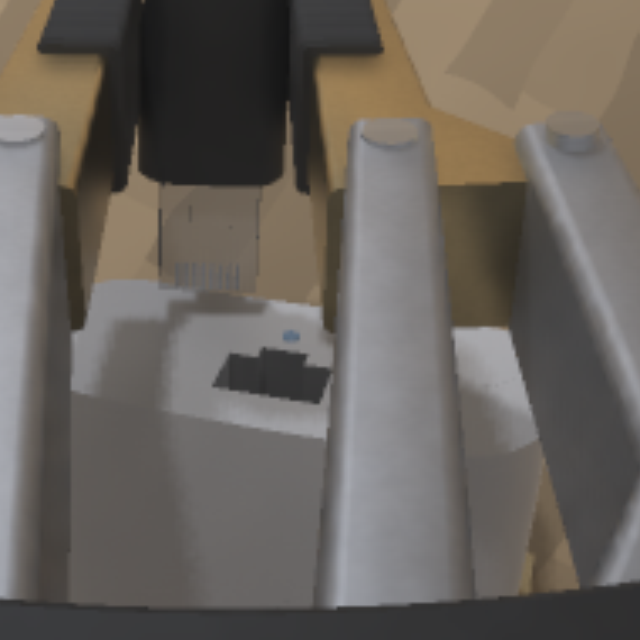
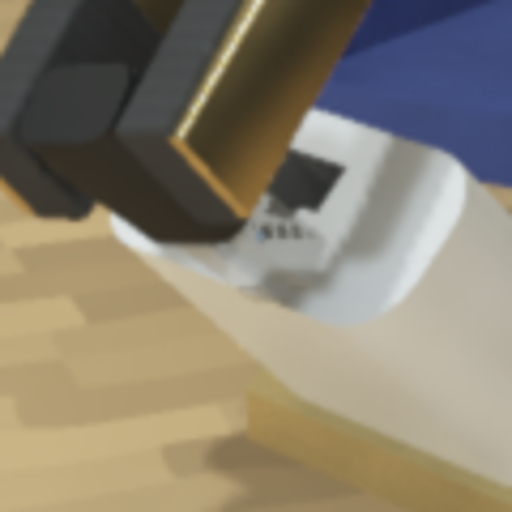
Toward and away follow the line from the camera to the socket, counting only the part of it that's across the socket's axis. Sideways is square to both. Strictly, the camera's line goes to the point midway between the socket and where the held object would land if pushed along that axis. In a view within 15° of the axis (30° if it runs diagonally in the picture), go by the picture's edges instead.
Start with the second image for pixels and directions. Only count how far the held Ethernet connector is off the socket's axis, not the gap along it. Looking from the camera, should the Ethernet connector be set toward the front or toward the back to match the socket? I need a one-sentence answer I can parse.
It should be set toward the back.
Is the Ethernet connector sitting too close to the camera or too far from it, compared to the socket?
Too close
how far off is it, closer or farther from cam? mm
closer, 14.1 mm
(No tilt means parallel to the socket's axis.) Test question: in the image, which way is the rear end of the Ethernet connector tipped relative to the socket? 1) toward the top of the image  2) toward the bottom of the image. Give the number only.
2
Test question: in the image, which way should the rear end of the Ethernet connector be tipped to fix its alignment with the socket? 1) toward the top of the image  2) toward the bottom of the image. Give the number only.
1
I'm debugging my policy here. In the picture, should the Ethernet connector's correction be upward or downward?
Upward
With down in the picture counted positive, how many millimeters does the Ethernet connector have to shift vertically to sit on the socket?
-9.0 mm
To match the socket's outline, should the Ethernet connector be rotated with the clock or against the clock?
with
